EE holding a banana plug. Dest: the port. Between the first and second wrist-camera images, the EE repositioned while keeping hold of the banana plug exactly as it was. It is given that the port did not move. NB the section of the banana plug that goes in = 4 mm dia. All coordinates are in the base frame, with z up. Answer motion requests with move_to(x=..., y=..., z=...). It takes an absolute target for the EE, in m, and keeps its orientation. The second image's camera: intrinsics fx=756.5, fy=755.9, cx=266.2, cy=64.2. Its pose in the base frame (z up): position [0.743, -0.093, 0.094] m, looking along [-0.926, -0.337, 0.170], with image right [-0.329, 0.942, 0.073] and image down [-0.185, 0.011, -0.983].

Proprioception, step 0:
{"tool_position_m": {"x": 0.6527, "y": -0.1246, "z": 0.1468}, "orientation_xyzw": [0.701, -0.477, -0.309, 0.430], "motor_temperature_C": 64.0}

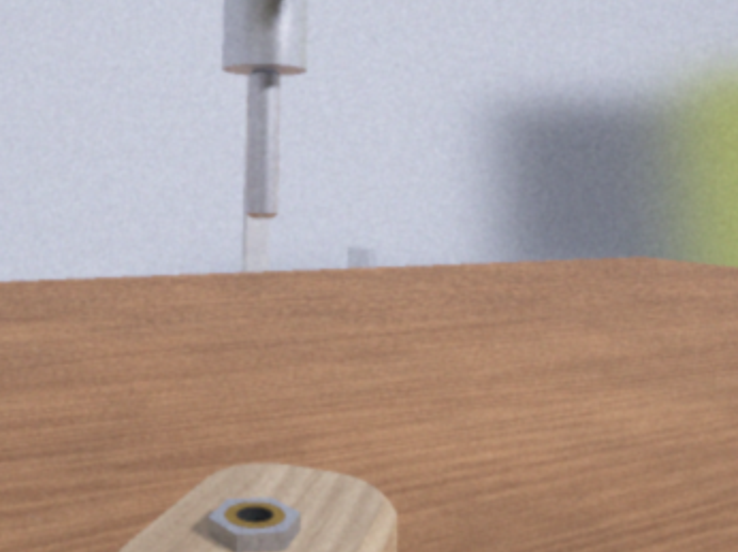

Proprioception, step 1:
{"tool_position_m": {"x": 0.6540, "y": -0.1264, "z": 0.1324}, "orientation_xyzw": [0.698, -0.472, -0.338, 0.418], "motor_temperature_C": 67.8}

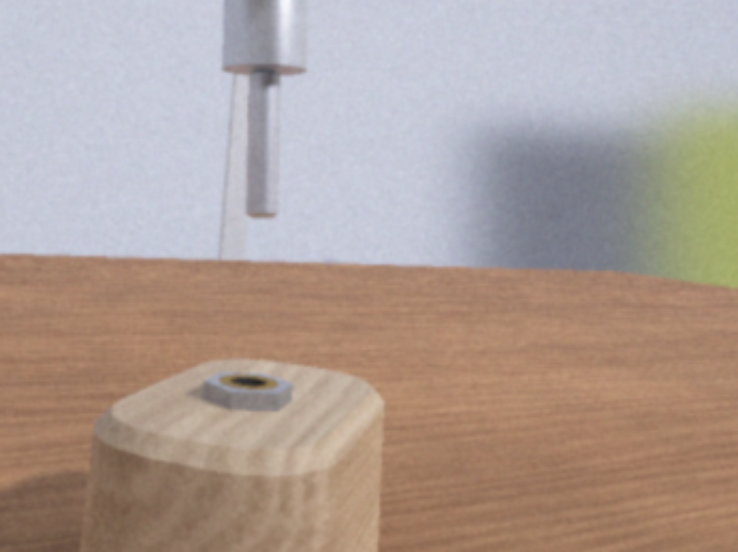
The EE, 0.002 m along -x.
move_to(x=0.6520, y=-0.1264, z=0.1324)
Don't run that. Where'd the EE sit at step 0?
{"x": 0.6527, "y": -0.1246, "z": 0.1468}
